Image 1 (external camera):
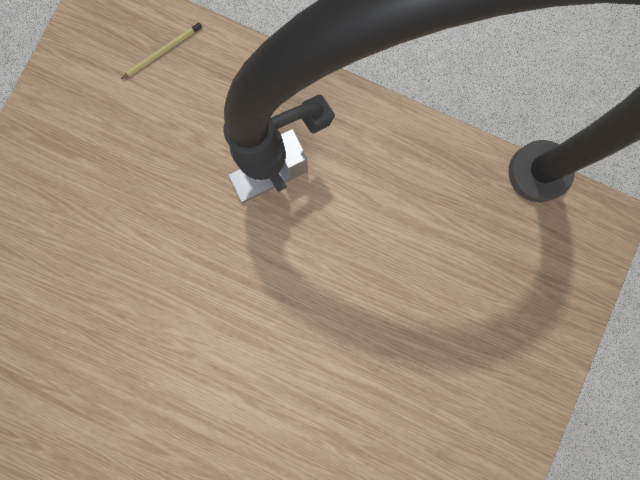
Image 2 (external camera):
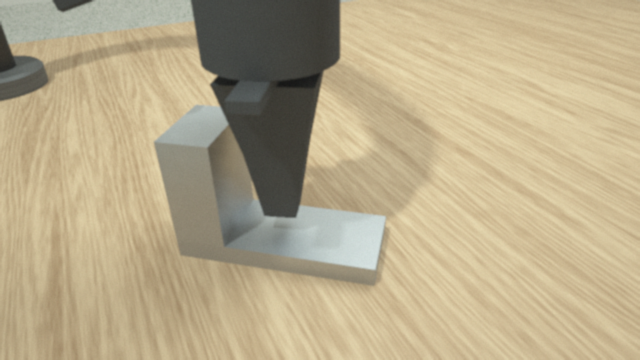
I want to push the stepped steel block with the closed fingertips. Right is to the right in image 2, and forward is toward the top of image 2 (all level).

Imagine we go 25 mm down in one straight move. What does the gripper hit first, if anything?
The stepped steel block
